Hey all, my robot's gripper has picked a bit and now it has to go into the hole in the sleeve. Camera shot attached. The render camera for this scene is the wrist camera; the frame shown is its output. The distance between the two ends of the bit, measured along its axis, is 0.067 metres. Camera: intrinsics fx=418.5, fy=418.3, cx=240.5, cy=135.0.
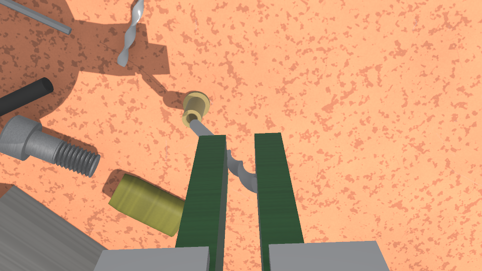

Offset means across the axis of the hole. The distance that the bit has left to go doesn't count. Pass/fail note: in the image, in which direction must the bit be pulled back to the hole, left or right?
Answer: Left

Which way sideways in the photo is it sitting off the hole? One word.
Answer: right

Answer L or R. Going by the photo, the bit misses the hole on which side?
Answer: R

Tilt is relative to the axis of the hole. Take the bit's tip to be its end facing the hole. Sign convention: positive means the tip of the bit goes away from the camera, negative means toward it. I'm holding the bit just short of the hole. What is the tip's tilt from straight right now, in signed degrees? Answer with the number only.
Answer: 14

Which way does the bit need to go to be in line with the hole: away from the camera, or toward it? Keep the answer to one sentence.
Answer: It needs to go away from the camera.

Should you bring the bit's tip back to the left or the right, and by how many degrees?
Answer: The right, 15°

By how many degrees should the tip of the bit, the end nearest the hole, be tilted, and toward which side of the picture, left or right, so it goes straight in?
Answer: 15° to the right
